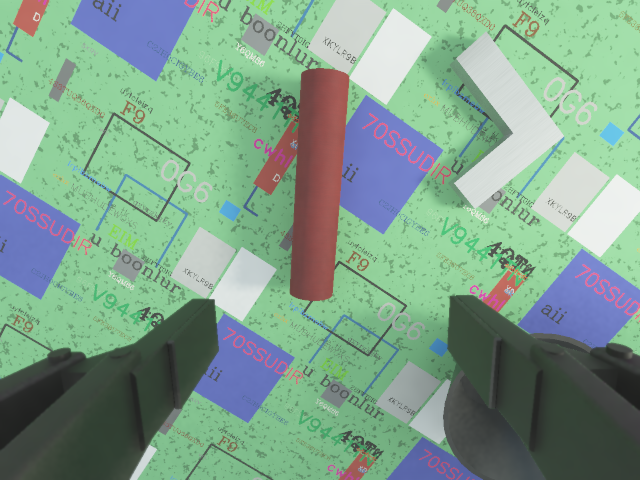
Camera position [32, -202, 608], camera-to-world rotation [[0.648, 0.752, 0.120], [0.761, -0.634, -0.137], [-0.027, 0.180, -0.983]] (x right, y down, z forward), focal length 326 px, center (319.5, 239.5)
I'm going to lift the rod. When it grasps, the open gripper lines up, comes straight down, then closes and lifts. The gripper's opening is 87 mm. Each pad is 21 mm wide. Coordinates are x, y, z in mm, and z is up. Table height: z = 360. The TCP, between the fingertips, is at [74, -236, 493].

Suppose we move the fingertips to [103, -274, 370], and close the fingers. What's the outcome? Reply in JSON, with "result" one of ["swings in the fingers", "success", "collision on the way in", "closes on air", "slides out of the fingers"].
{"result": "closes on air"}

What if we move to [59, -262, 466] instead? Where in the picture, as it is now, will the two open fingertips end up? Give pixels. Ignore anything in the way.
[174, 311] and [362, 308]

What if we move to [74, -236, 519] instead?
[187, 363] and [481, 361]

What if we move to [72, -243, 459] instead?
[228, 299] and [408, 297]

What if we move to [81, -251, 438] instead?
[238, 308] and [396, 306]

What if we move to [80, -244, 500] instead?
[207, 359] and [448, 357]

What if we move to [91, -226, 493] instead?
[265, 342] and [496, 340]

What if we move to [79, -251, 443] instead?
[235, 308] and [397, 306]

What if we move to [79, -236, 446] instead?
[253, 292] and [421, 290]
